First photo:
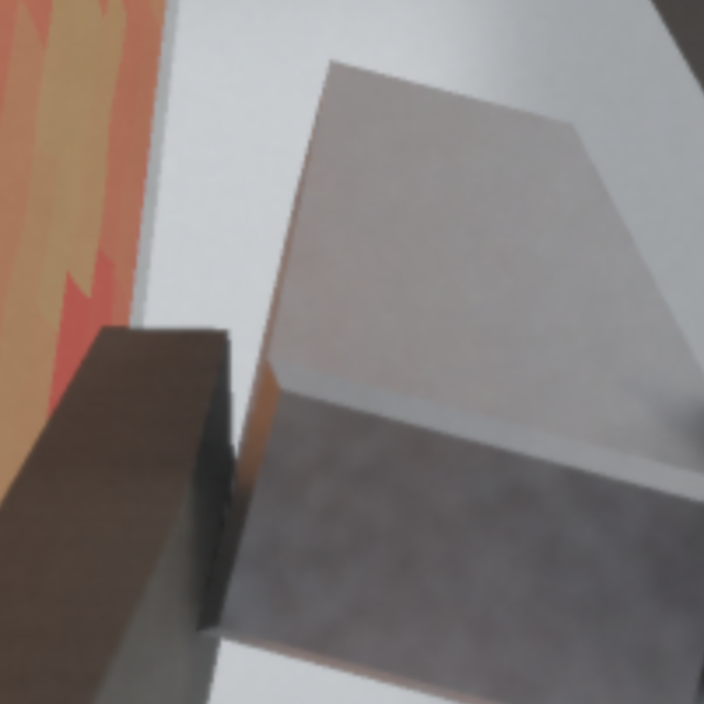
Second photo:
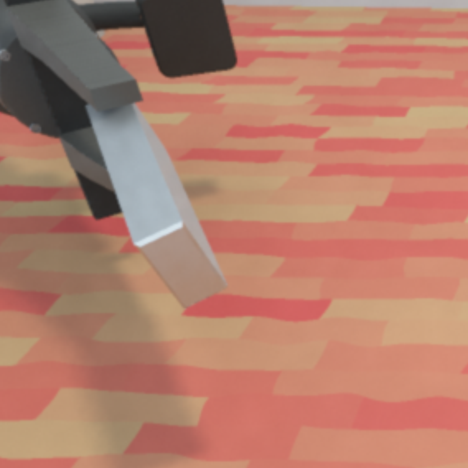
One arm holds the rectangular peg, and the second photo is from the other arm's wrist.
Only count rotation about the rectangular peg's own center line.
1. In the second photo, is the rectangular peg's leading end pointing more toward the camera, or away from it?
Toward

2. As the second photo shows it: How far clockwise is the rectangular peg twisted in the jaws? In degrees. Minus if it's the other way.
-14.7
